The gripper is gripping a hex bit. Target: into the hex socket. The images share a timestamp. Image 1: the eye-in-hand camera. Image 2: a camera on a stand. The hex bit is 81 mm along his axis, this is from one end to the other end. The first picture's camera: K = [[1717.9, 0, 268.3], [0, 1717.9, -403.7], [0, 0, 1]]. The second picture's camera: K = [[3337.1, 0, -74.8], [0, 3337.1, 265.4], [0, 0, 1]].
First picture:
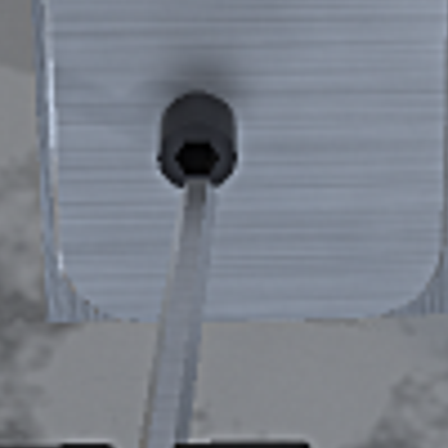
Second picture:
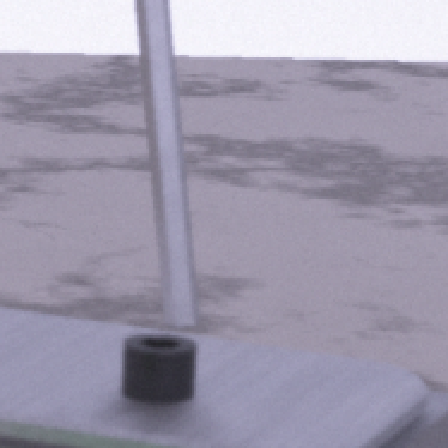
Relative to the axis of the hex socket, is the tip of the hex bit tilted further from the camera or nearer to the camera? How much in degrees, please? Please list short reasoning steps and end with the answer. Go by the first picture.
If it were straight, the hex bit would be seen about 35° from end-on
It's seen about 28° from end-on
Its back end leans 35 - 28 = 7° nearer to the camera, so its tip points further from the camera
So: Further, 7°

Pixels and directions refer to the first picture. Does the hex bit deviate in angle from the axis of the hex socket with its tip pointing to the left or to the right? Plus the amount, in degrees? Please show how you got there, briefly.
Tip at (198, 192)
30 mm back along its center line: (172, 382)
If it were straight, that would be at (192, 426)
The difference has a component of 20.9 px to the left
At about 12.83 px/mm, that's 20.9 / 12.83 = 1.6 mm
Its back end leans asin(1.6 / 30) = 3° that way, so its tip points to the right
So: Right, 3°

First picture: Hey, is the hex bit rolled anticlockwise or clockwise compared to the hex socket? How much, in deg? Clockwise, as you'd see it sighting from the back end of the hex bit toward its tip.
Can't tell exactly from this view: probably between 16° clockwise and 12° anticlockwise. A closer look or another angle would help.

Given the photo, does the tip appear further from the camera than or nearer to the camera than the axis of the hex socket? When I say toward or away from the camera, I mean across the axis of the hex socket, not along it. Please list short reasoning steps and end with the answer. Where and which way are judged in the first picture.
The first picture: tip at (198, 192), hex socket at (197, 158)
The second picture: tip at (182, 324), hex socket at (160, 343)
Let g be the gap along the axis, d the offset away from the first picture's camera, and s the offset to the right in the first picture
s ≈ 0.3 mm
In the first picture it looks 3.1 mm out along the axis: 0.56 g + 0.83 d = 3.1
In the second picture it looks 2.0 mm out along the axis: 0.97 g - 0.1 d + 0.23 s = 2.0
Solving: g = 2.2 mm, d = 2.2 mm
So: Further
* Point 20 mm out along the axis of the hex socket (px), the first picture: (192, 297)
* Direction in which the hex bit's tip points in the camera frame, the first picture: [0.03, -0.15, 0.99]
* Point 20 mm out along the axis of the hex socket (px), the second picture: (169, 151)
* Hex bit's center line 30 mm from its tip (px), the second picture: (155, 34)
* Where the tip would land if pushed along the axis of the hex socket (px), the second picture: (181, 345)
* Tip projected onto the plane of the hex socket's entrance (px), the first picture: (199, 178)
